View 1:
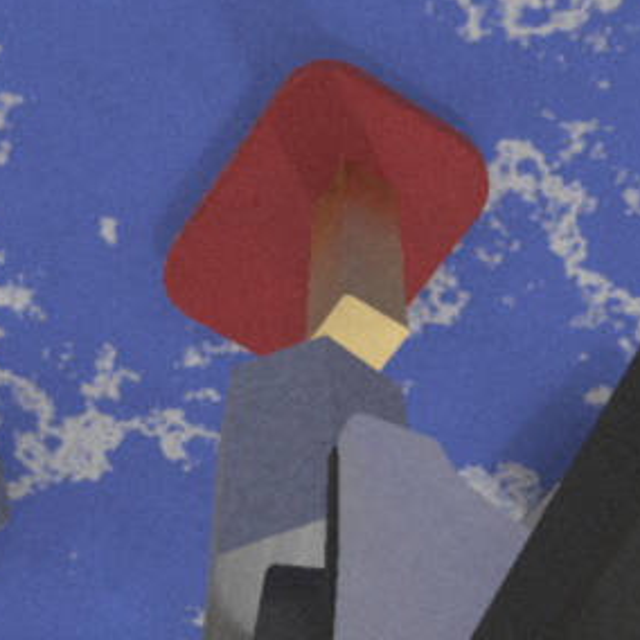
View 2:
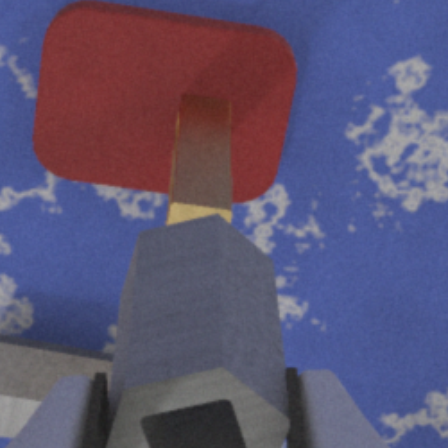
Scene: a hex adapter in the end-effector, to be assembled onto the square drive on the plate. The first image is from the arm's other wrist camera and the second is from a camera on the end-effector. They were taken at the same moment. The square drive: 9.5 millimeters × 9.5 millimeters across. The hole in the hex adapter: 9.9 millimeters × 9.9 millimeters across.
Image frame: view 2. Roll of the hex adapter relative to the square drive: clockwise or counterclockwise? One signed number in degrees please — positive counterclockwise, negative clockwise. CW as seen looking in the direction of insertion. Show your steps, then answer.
Across its leading end, its midline runs from (125, 292) to (268, 260)
Matched to the square drive, that would run from (123, 267) to (269, 285)
So it's rolled about 24° counterclockwise
Final answer: 24

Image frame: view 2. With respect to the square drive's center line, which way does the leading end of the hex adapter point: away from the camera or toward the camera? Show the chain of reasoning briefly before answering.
If it were straight, the hex adapter would be seen about 35° from end-on
It's seen about 37° from end-on
Its rear end leans 37 - 35 = 2° away from the camera, so its leading end points toward the camera
Final answer: toward

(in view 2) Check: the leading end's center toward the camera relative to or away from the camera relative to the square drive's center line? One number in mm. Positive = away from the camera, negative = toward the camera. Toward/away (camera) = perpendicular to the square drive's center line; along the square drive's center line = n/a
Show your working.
View 2: leading end at (196, 276), square drive at (197, 233)
View 1: leading end at (309, 417), square drive at (356, 340)
Let g be the gap along the axis, d the offset away from view 2's camera, and s the offset to the right in view 2
s ≈ 0.2 mm
In view 2 it looks 5.6 mm out along the axis: 0.53 g + 0.85 d = 5.6
In view 1 it looks -5.1 mm across the axis (right is positive): 0.88 d + 0.47 s = -5.1
Solving: g = 20.0 mm, d = -5.9 mm
Final answer: -5.9

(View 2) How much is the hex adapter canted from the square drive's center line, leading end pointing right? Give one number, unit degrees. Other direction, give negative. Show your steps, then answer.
Leading end at (196, 276)
20 mm back along its center line: (196, 385)
If it were straight, that would be at (192, 379)
The difference has a component of 4.4 px right
At about 8.83 px/mm, that's 4.4 / 8.83 = 0.5 mm
Its rear end leans asin(0.5 / 20) = 1° that way, so its leading end points left
Final answer: -1
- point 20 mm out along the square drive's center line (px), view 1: (358, 440)
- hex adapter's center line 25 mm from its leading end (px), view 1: (315, 587)
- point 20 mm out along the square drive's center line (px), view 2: (193, 313)
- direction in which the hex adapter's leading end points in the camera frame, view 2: [-0.04, -0.39, 0.92]
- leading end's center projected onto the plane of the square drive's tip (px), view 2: (199, 199)
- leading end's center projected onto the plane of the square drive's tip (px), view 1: (314, 320)

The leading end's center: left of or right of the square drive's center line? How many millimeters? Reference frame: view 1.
left, 5.2 mm

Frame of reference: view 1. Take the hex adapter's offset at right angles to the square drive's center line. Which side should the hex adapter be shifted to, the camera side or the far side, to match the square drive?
The far side, 2.7 mm.
